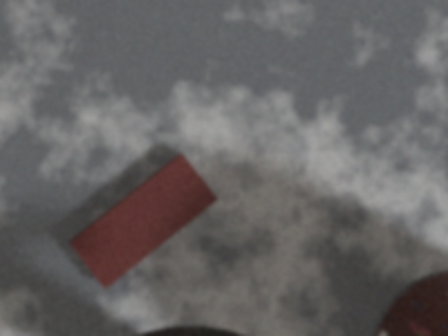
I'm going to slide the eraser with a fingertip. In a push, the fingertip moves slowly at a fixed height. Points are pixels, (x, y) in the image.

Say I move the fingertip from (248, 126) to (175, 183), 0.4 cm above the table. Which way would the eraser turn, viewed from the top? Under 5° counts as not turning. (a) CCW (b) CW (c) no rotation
c
